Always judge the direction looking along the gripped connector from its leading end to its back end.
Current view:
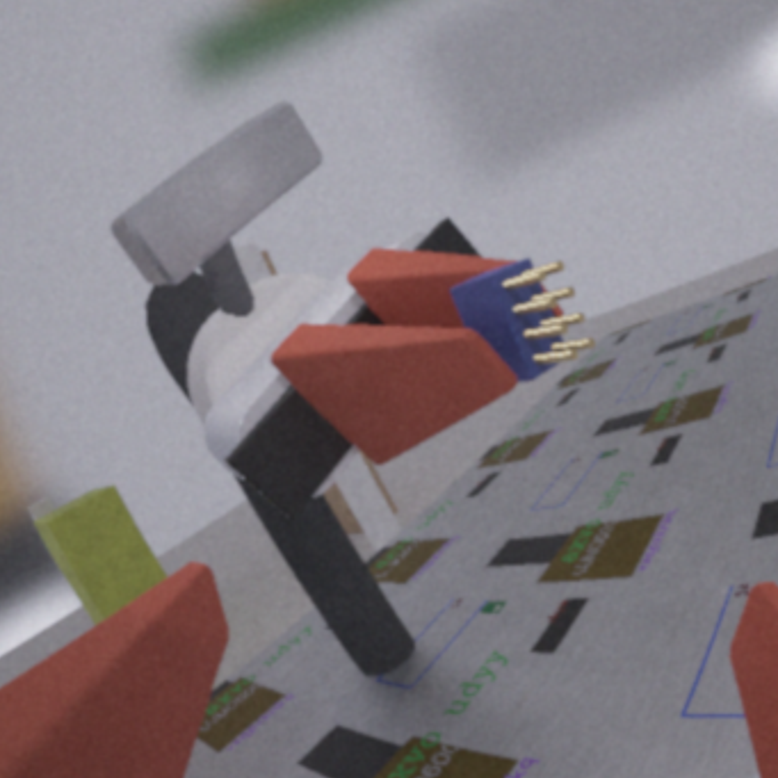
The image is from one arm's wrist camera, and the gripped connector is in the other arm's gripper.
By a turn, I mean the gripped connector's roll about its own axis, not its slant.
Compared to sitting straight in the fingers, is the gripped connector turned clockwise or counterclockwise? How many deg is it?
Clockwise, 21.7 deg

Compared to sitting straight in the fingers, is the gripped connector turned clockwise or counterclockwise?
Clockwise
